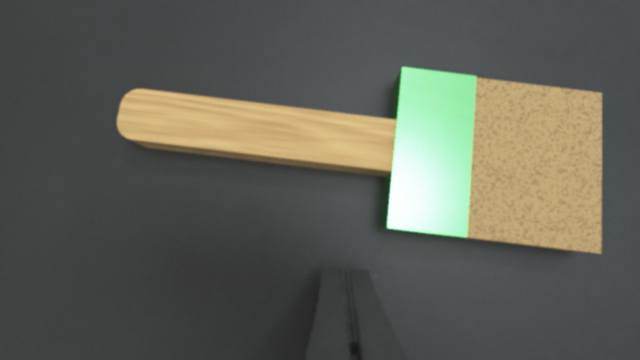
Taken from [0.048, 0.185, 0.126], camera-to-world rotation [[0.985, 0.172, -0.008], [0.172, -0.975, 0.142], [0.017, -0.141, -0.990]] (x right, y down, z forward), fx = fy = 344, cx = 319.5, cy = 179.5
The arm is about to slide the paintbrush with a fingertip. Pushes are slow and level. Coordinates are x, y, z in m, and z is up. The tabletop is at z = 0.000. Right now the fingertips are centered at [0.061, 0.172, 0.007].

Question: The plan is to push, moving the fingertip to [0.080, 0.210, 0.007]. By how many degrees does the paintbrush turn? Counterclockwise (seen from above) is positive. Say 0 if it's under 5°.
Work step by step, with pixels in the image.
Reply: The push goes from [344, 274] to [415, 173].
In the image, it goes mostly up.
The center of mass is at [409, 151].
The push's line passes right of the center of mass.
Pushing up, right of the center of mass, turns it counterclockwise.
Answer: 11
